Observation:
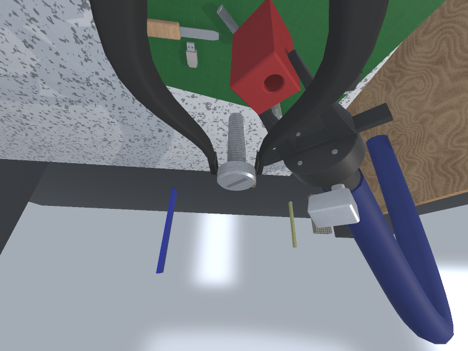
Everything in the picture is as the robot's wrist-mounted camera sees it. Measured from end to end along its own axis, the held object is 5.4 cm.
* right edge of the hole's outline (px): [283, 83]
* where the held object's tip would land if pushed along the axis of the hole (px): [237, 102]
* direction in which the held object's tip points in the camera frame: [0.01, -0.87, 0.50]
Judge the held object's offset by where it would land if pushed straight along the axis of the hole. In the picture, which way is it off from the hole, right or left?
left
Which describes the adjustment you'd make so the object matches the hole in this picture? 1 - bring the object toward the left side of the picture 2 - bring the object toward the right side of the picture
2
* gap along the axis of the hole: 16.0 mm
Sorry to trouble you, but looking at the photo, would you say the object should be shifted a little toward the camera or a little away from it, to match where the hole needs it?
toward
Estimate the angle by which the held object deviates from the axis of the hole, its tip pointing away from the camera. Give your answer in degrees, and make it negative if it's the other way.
5.2
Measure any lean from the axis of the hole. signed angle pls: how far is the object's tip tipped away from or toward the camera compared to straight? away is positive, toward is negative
+5.2°
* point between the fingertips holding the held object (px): [236, 171]
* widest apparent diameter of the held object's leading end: 16 px
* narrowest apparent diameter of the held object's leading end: 12 px
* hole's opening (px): [273, 84]
